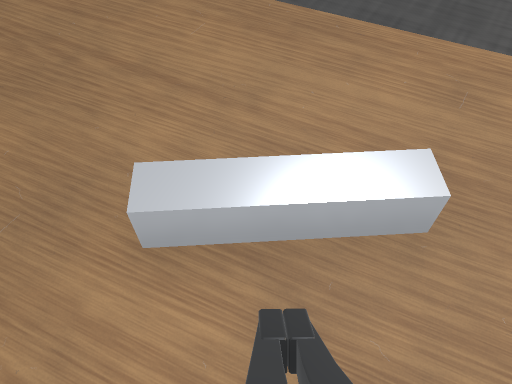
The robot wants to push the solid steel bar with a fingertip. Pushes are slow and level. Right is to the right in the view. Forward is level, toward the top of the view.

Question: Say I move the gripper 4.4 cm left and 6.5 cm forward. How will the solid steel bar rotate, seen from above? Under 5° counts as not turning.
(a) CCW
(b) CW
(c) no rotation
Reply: b

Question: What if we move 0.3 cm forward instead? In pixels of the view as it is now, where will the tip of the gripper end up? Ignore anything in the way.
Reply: (282, 315)
